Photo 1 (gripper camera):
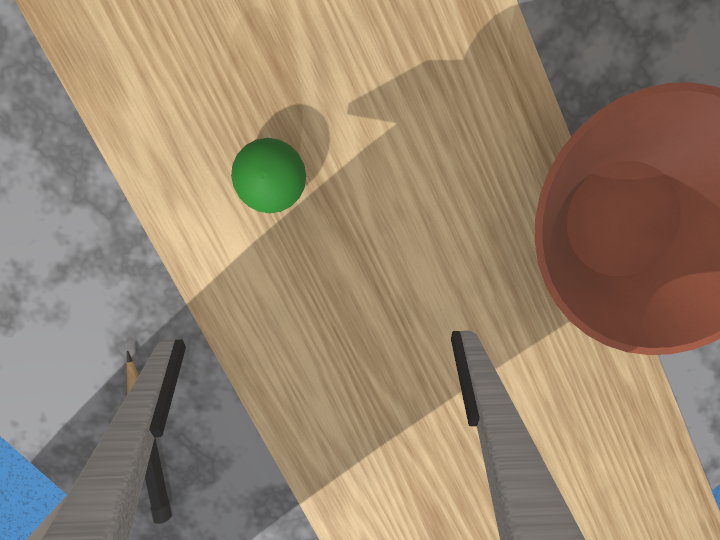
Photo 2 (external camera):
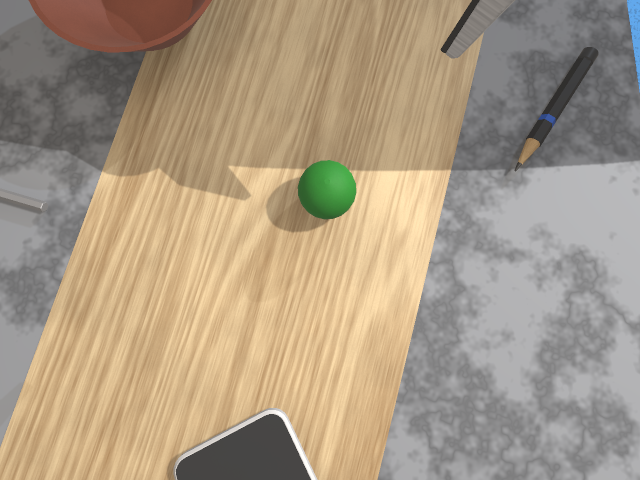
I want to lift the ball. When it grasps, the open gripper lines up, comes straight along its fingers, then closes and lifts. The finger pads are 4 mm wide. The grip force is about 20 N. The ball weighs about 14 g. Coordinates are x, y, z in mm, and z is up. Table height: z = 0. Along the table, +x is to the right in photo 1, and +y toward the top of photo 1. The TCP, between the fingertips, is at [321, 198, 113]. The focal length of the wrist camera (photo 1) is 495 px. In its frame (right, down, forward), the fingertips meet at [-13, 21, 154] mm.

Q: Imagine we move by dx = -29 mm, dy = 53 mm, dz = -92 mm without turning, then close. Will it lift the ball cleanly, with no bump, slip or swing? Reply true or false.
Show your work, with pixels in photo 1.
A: Open fingertips: [178, 174] and [353, 170]
Their height above the table: 21 mm
Way in: clear.
The fingers overlap it by 16 mm from their tips.
Width at the pads: 34 mm
Once gripped, the pads press on it about 15° from head-on.
Weight: about 14 g
Center of mass: [269, 176]
The pads can hold that.
Answer: true
